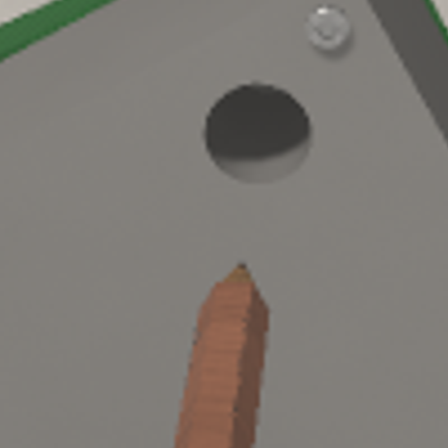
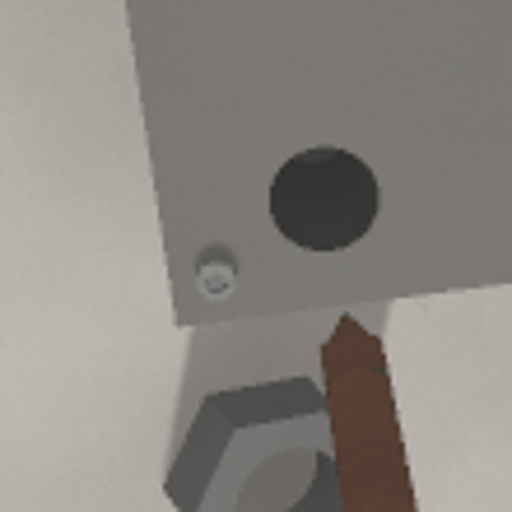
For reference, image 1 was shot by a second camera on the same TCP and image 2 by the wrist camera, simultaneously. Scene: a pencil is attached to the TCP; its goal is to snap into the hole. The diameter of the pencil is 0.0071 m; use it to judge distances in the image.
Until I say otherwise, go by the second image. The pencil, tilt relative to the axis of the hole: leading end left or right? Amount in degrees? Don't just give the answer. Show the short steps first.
Leading end at [345, 316]
30 mm back along its center line: [367, 442]
If it were straight, that would be at [367, 441]
The difference has a component of 0.1 px left
At about 11.1 px/mm, that's 0.1 / 11.1 = 0.0 mm
Its rear end leans asin(0.0 / 30) = 0° that way
Answer: 0°
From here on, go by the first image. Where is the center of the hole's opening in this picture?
[258, 134]
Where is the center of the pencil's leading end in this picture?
[241, 265]
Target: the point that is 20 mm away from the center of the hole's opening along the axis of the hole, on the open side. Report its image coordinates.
[248, 197]
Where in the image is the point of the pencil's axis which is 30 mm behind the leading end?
[221, 394]
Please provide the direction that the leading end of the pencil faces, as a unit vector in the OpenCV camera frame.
[0.10, -0.42, 0.90]
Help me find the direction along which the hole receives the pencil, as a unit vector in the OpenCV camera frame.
[0.10, -0.42, 0.90]
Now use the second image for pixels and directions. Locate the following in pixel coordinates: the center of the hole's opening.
[324, 199]
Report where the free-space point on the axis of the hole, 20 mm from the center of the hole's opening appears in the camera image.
[335, 260]
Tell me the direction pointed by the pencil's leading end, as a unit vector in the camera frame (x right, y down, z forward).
[-0.11, -0.38, 0.92]
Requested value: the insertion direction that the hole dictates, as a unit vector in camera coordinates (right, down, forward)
[-0.11, -0.38, 0.92]
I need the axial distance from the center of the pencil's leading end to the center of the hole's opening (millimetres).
37.6 mm
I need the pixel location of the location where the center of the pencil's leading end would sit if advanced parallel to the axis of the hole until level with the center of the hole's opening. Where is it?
[323, 194]
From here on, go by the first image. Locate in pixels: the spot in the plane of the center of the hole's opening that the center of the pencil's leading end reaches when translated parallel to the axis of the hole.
[260, 138]
